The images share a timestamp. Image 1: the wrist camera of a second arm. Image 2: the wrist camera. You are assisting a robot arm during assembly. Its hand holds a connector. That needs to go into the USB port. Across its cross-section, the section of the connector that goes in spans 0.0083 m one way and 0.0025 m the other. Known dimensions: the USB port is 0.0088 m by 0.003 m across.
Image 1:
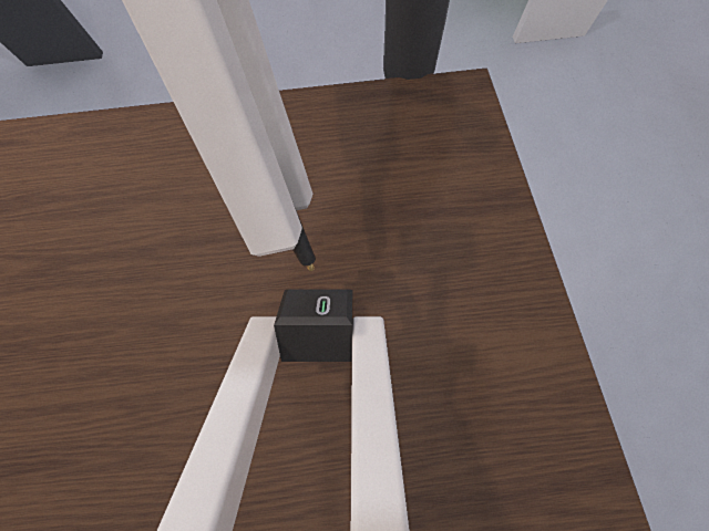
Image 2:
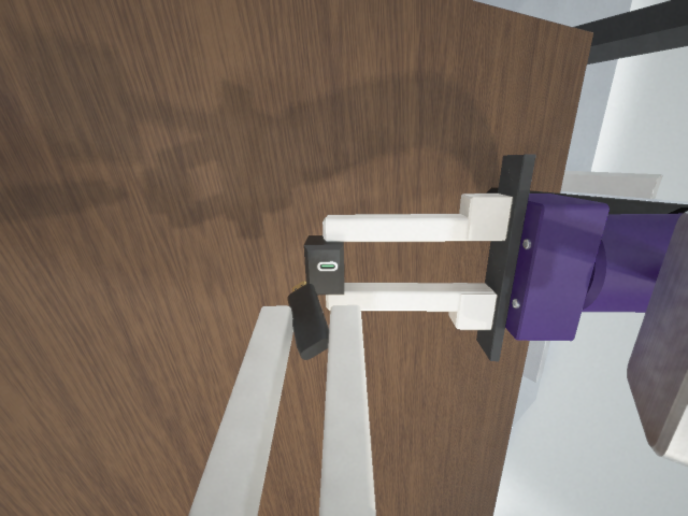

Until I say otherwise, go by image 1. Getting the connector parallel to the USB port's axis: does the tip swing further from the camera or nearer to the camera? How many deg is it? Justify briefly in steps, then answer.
Tip at (309, 265)
10 mm back along its center line: (302, 249)
If it were straight, that would be at (306, 245)
The difference has a component of 2.9 px nearer to the camera
At about 1.23 px/mm, that's 2.9 / 1.23 = 2.4 mm
Its rear end leans asin(2.4 / 10) = 14° that way, so its tip points further from the camera
Answer: 14° nearer

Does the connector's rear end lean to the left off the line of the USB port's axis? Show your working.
Tip at (309, 265)
10 mm back along its center line: (302, 249)
If it were straight, that would be at (306, 245)
The difference has a component of 5.2 px to the left
At about 2.46 px/mm, that's 5.2 / 2.46 = 2.1 mm
Its rear end leans asin(2.1 / 10) = 12° that way, so its tip points to the right
Answer: Yes

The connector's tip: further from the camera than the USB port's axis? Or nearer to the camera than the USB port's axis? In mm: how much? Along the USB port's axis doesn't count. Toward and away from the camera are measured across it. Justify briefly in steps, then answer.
Image 1: tip at (309, 265), USB port at (323, 305)
Image 2: tip at (299, 285), USB port at (327, 266)
Let g be the gap along the axis, d the offset away from image 1's camera, and s the offset to the right in image 1
s ≈ -4.4 mm
In image 1 it looks 17.8 mm out along the axis: 0.75 g + 0.66 d + 0.02 s = 17.8
In image 2 it looks -13.4 mm across the axis (right is positive): -0.94 d - 0.34 s = -13.4
Solving: g = 9.9 mm, d = 15.8 mm
Answer: 15.8 mm further

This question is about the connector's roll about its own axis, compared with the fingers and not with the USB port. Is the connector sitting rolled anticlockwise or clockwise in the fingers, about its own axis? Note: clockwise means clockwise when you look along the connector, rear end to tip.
Anticlockwise

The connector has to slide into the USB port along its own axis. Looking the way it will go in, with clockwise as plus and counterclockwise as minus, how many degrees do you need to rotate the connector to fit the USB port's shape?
+28°
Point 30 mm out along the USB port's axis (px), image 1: (318, 241)
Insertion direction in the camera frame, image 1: [0.00, 0.83, 0.56]
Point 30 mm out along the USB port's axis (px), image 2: (324, 288)
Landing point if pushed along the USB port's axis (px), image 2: (301, 278)
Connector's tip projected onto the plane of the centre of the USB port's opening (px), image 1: (310, 283)

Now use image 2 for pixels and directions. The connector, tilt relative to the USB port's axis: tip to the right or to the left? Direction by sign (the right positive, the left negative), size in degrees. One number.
-18
